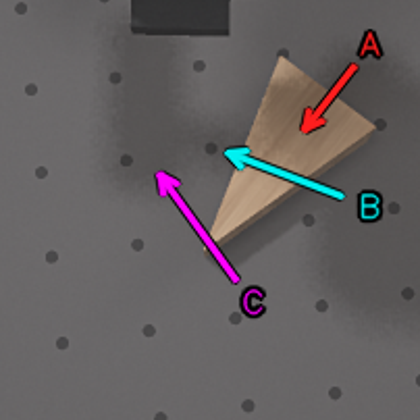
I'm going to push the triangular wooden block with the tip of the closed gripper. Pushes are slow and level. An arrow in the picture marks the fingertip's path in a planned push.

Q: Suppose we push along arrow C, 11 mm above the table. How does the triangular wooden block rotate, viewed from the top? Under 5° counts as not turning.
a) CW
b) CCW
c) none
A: a
